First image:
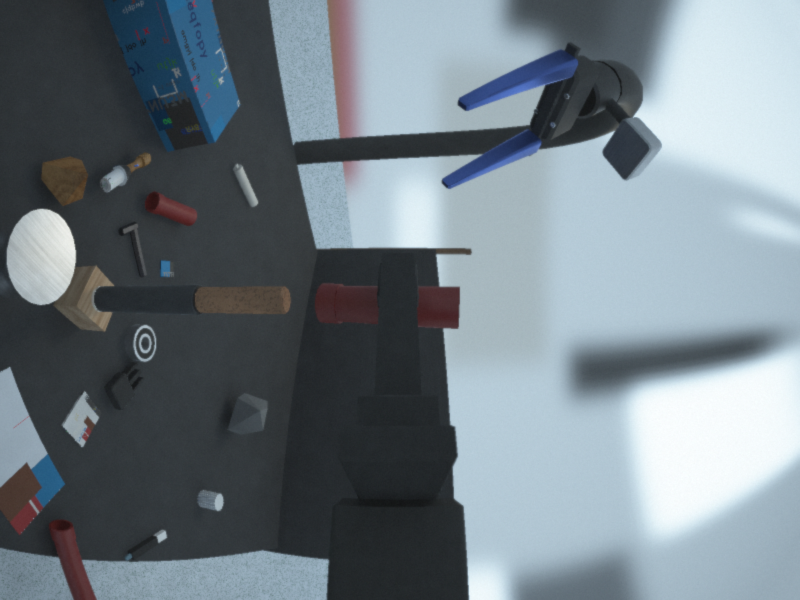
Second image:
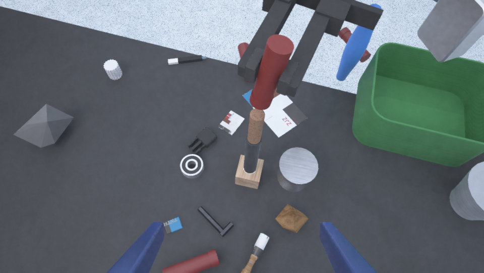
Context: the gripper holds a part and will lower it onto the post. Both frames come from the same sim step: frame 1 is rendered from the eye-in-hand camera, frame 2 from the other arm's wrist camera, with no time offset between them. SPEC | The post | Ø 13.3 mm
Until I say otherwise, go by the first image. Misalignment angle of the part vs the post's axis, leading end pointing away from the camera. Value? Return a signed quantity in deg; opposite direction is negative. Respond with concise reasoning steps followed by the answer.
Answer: If it were straight, the part would be seen about 77° from end-on
It's seen about 68° from end-on
Its back end leans 77 - 68 = 9° closer to the camera, so its leading end points farther from the camera
Final answer: 9
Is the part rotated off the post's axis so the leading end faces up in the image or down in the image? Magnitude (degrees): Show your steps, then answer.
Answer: Leading end at (322, 303)
50 mm back along its center line: (430, 306)
If it were straight, that would be at (430, 303)
The difference has a component of 3.7 px down in the image
At about 2.24 px/mm, that's 3.7 / 2.24 = 1.7 mm
Its back end leans asin(1.7 / 50) = 2° that way, so its leading end points up in the image
Final answer: 2 deg up
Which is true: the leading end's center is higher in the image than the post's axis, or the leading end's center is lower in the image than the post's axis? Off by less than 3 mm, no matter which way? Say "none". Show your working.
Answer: Leading end at (322, 303), post at (286, 300)
Gap along the axis ≈ 18.0 mm
Pushed straight on, it lands at (285, 302)
Its miss has a component of 2.5 px down in the image
Scale that way ≈ 2.1 px/mm
Offset = 2.5 / 2.1 = 1.2 mm
Final answer: none
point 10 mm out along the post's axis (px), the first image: (306, 300)
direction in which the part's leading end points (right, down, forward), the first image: [-0.99, -0.03, 0.16]
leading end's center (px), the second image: (260, 101)
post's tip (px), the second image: (257, 113)
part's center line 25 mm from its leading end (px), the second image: (267, 81)
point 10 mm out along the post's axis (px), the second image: (258, 107)
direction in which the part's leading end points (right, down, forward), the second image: [-0.17, 0.51, 0.84]
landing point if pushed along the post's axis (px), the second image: (258, 112)
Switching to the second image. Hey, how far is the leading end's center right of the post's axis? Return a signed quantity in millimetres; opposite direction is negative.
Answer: 0.6
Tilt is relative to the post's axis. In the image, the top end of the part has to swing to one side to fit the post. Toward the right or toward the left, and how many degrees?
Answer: Toward the left, 7°
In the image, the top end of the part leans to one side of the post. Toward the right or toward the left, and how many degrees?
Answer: Toward the right, 7°
